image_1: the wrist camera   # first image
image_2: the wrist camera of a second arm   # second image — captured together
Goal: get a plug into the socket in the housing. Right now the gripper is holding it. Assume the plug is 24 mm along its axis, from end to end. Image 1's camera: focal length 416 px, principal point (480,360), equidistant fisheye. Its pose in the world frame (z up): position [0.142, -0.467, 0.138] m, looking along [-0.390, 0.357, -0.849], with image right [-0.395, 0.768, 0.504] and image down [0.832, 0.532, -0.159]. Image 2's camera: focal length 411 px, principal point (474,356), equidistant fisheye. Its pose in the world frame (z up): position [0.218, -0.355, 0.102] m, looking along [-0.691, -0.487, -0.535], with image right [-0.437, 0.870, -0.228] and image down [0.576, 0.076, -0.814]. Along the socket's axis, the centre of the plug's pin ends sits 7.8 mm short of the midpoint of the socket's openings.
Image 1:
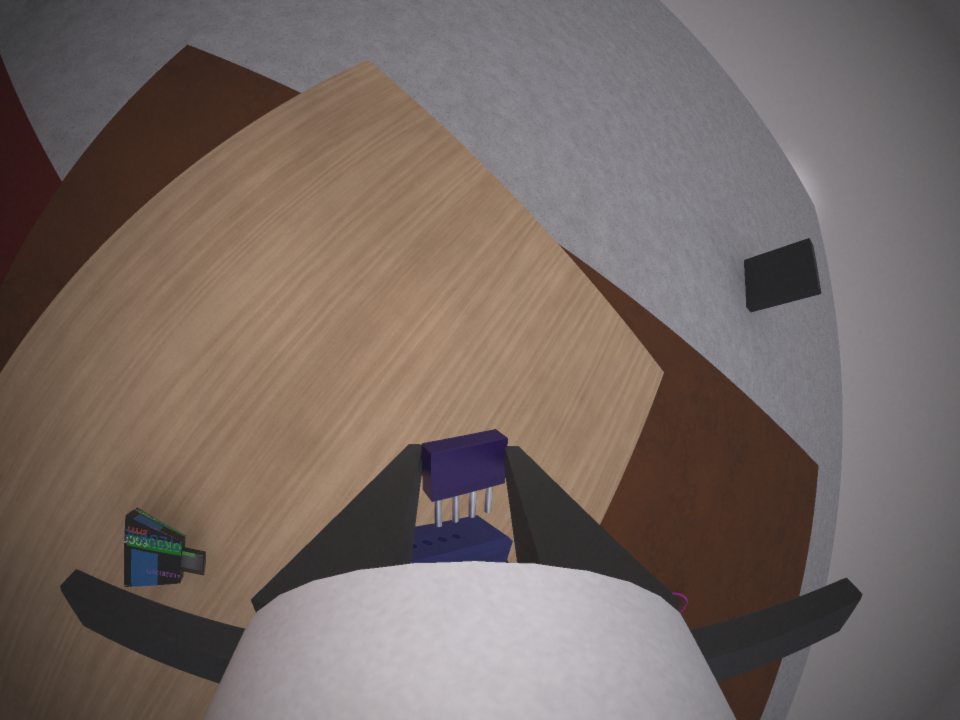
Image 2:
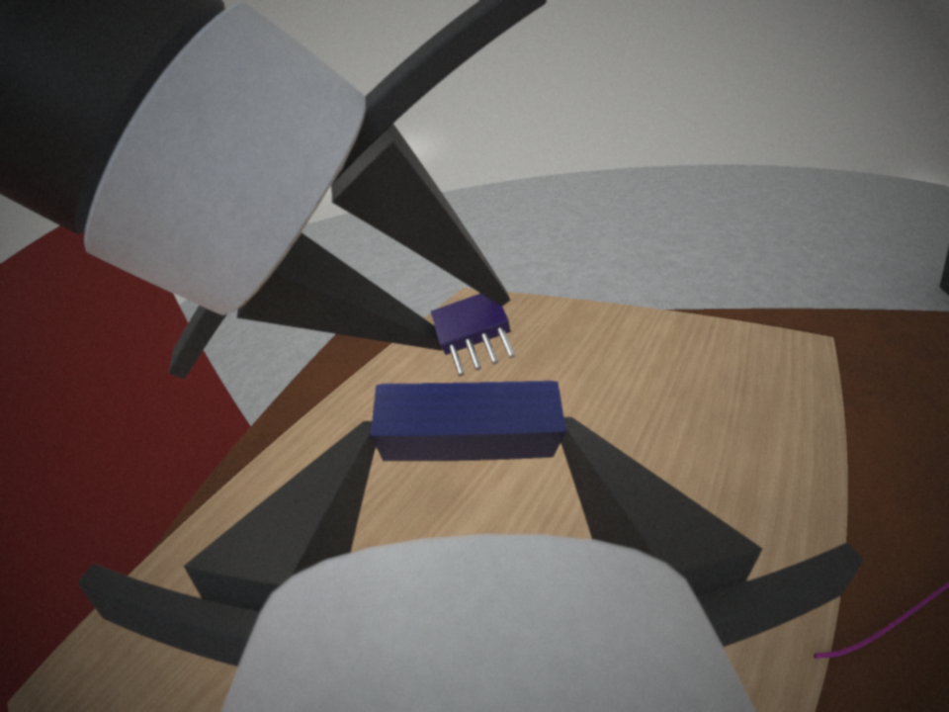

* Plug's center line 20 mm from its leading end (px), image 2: (467,314)
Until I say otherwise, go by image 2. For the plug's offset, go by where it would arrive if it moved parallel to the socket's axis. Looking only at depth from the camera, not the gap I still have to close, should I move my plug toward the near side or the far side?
Toward the far side.
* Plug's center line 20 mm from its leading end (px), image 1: (465,455)
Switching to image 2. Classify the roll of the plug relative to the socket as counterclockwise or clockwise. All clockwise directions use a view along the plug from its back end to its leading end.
Clockwise
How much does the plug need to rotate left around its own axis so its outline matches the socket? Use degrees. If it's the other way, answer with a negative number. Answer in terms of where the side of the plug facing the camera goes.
-12
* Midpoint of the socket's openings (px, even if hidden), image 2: (465,394)
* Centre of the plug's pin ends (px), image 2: (486,365)
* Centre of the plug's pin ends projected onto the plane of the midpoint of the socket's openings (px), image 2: (488,389)
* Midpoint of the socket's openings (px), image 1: (435,540)
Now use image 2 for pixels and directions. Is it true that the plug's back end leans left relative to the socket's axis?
Yes
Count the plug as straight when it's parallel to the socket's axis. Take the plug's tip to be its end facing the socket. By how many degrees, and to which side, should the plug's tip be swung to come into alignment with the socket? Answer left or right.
14 degrees, left
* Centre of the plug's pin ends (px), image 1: (463,518)
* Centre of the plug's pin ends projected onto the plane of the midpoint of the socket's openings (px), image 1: (457,541)
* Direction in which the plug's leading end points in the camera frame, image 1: [-0.04, 0.96, 0.26]
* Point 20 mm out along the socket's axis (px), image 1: (449,476)
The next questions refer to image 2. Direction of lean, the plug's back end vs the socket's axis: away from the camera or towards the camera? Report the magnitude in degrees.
Towards, 1 degree
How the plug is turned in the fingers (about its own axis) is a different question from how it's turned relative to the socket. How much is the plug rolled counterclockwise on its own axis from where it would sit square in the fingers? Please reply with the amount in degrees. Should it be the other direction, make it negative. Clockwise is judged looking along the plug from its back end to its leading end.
27
